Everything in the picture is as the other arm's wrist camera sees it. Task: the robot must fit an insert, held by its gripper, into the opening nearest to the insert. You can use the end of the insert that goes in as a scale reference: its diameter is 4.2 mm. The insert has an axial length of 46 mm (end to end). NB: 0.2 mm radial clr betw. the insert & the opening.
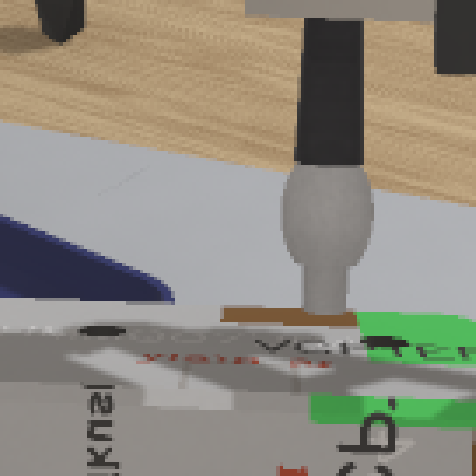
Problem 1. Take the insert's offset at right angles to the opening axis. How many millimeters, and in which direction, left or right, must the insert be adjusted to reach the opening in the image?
6 mm, right
